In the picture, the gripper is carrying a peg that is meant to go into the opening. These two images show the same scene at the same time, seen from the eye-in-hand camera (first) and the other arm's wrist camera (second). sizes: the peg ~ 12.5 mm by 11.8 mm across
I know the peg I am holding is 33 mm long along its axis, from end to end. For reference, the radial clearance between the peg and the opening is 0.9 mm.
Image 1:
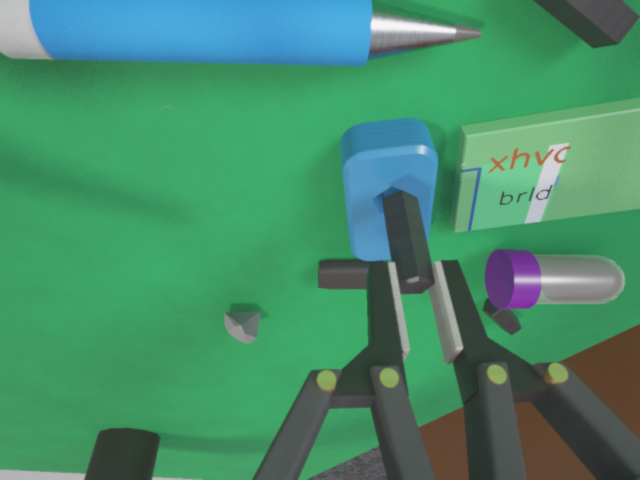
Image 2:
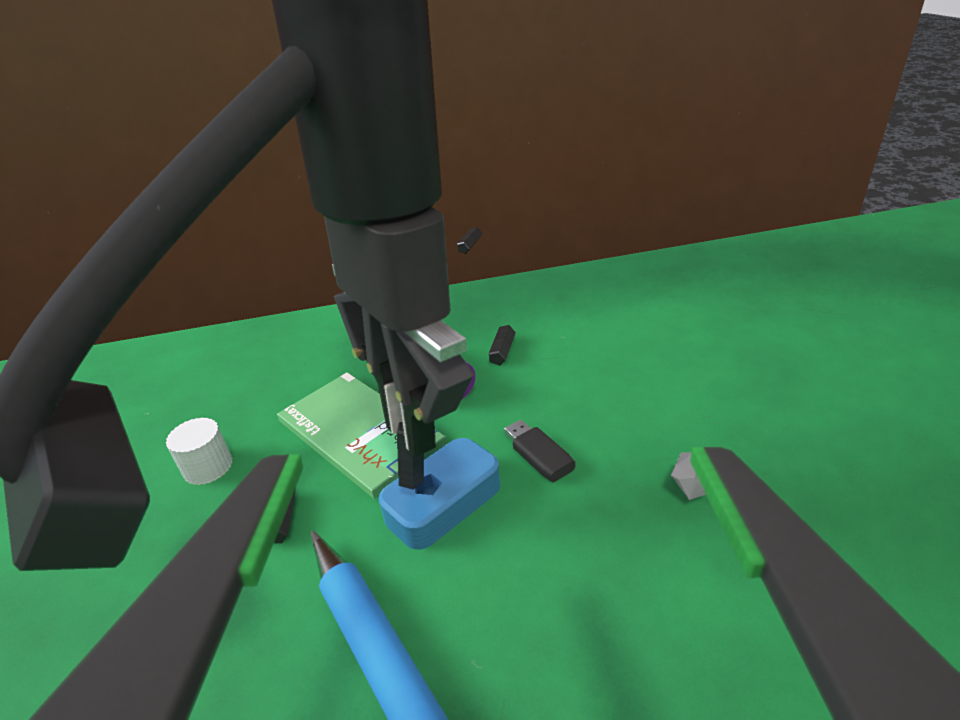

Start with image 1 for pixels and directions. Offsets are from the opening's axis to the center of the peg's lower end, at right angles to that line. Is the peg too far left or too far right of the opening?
right
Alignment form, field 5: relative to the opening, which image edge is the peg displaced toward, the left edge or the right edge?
Right edge
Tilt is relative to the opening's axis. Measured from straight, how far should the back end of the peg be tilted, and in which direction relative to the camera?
9.0°, toward the camera
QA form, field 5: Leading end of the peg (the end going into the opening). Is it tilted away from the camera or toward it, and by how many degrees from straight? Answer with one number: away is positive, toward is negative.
-9.0°
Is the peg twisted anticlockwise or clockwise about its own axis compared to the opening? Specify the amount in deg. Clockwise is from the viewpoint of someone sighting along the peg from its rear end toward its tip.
Clockwise, 7.5°
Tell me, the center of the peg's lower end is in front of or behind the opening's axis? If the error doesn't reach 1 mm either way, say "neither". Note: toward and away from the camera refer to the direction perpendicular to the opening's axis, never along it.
In front
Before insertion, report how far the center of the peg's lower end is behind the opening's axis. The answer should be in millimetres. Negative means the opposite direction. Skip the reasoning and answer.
-8.1
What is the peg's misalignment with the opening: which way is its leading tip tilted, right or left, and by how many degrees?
Right, 1.5 degrees
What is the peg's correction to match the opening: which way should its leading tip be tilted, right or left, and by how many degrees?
Left, 1.5 degrees
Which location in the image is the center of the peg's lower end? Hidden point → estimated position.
[398, 199]
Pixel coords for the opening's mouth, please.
[391, 201]
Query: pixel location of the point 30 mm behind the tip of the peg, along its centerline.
[412, 278]
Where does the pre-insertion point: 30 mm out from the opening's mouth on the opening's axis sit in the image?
[404, 265]
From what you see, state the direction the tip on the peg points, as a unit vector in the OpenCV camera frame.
[-0.04, -0.85, 0.52]
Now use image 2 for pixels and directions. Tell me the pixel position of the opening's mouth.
[427, 484]
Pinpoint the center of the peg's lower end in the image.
[410, 482]
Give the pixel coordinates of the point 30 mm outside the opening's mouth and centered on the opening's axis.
[419, 441]
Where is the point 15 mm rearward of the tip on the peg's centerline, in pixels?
[409, 458]
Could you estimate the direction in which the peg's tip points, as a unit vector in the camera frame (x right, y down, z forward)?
[-0.04, 0.86, 0.50]
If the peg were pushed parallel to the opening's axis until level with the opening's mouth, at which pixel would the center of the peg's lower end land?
[412, 493]
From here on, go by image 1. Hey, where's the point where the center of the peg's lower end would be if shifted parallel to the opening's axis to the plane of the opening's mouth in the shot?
[394, 184]
